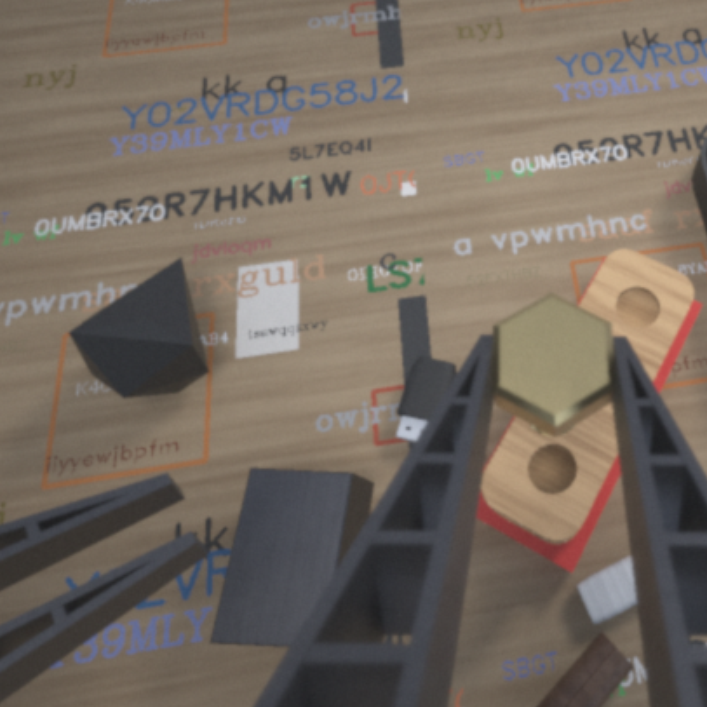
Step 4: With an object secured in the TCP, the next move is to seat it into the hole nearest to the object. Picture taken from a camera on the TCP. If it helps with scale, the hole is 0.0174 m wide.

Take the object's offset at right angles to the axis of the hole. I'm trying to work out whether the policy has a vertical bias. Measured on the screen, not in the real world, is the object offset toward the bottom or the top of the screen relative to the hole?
Top
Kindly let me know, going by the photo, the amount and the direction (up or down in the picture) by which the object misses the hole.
Up, 8 mm
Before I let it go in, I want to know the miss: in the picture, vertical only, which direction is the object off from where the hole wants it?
Up
